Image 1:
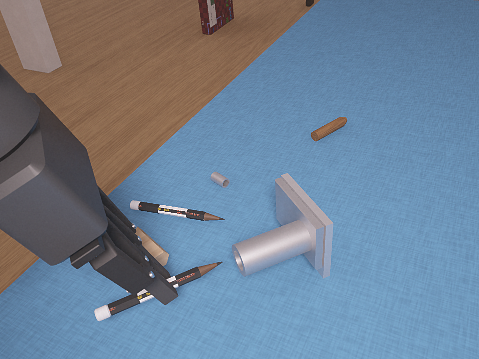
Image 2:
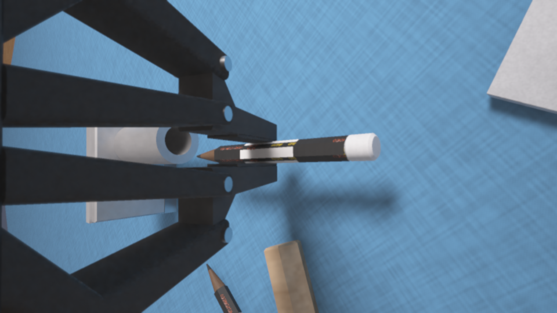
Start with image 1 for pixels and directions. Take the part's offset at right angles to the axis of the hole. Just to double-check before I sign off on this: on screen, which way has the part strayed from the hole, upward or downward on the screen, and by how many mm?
Upward, 3.5 mm

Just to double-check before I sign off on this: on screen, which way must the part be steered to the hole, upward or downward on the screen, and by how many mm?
Downward, 3.5 mm

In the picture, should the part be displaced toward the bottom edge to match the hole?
Yes

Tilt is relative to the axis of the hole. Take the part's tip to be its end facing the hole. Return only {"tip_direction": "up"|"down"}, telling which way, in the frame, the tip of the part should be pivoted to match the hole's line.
{"tip_direction": "down"}

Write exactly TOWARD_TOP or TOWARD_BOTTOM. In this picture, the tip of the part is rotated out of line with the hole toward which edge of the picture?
TOWARD_TOP

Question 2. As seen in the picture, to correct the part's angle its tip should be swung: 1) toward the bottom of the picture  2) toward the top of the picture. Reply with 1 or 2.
1

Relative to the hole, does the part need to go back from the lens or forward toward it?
Forward toward the lens, 9.7 mm.

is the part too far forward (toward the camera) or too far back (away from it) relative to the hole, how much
too far back, 9.7 mm

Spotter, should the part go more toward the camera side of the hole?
Yes
